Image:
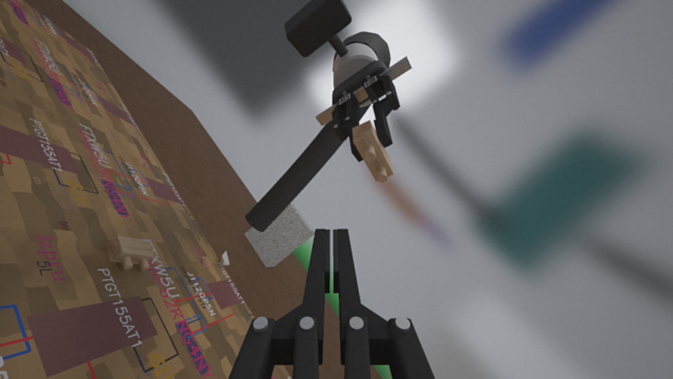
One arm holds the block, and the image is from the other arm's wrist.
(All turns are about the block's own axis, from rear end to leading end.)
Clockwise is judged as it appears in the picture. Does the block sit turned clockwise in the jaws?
yes

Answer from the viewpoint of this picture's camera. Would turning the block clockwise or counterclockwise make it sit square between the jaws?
counterclockwise

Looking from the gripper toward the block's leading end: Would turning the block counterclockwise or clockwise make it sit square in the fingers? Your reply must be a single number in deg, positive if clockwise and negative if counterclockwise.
5

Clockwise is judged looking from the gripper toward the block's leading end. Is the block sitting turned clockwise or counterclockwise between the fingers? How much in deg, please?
5 deg counterclockwise

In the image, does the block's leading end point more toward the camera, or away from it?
toward
